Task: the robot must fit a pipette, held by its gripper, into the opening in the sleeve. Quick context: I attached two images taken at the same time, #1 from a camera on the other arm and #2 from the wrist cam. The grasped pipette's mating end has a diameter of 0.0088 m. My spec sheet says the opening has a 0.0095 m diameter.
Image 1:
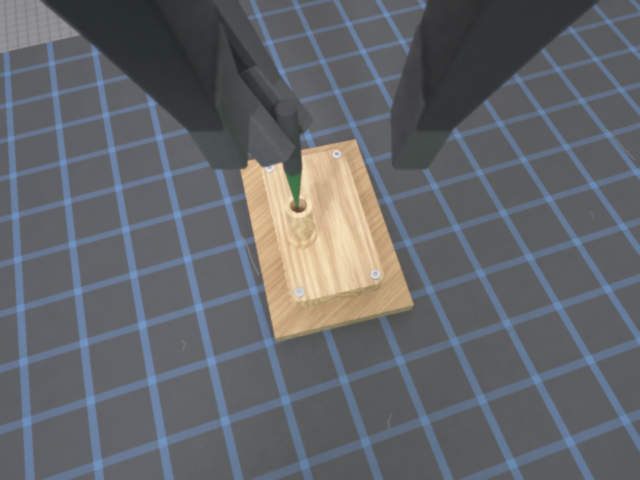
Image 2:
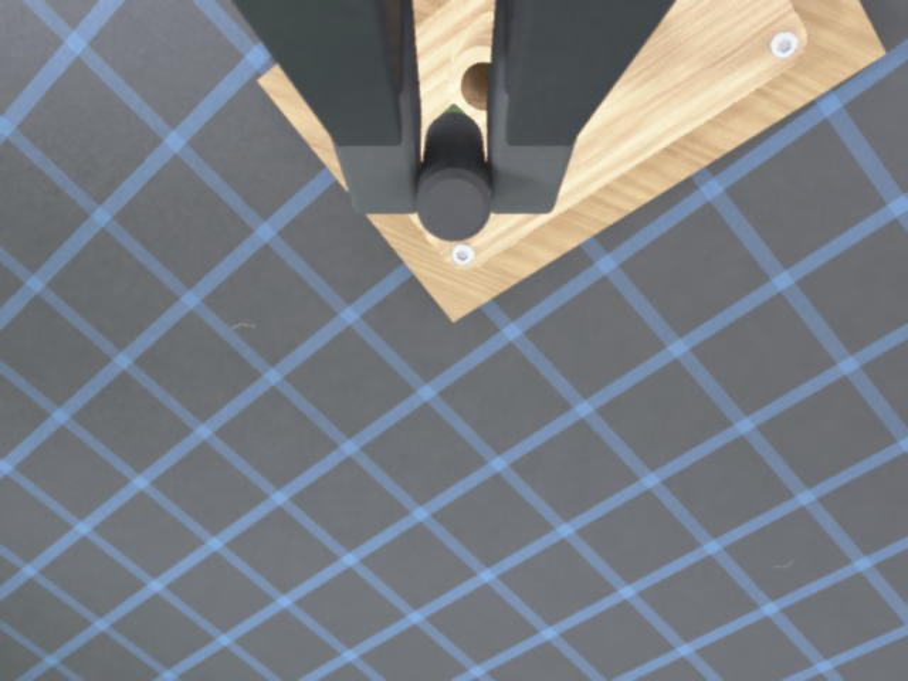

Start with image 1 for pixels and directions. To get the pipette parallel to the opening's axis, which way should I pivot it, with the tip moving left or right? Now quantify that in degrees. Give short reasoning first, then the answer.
Tip at (297, 205)
50 mm back along its center line: (289, 133)
If it were straight, that would be at (291, 144)
The difference has a component of 1.4 px left
At about 2.3 px/mm, that's 1.4 / 2.3 = 0.6 mm
Its tail end leans asin(0.6 / 50) = 1° that way, so its tip points right
Answer: Left, 1°
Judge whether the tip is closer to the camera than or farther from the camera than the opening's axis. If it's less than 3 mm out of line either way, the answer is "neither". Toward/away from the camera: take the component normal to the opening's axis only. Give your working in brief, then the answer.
Image 1: tip at (297, 205), opening at (298, 205)
Image 2: tip at (453, 108), opening at (484, 86)
Let g be the gap along the axis, d the offset away from image 1's camera, and s the offset to the right in image 1
s ≈ -0.6 mm
In image 1 it looks 0.3 mm out along the axis: 0.52 g + 0.85 d = 0.3
In image 2 it looks 5.5 mm out along the axis: 0.23 g - 0.69 d + 0.68 s = 5.5
Solving: g = 9.4 mm, d = -5.4 mm
Answer: Closer
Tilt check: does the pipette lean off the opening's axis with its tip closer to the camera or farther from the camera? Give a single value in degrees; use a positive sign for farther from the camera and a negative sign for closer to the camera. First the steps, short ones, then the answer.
If it were straight, the pipette would be seen about 32° from end-on
It's seen about 39° from end-on
Its tail end leans 39 - 32 = 7° farther from the camera, so its tip points closer to the camera
Answer: -7
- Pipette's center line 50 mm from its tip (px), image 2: (453, 176)
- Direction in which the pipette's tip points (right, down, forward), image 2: [0.00, -0.42, 0.91]
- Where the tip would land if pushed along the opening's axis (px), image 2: (458, 96)
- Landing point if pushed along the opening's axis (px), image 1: (298, 214)
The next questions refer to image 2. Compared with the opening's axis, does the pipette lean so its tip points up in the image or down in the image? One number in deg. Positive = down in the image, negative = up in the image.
4
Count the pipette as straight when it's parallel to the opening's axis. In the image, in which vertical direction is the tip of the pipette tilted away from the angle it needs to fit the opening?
Down
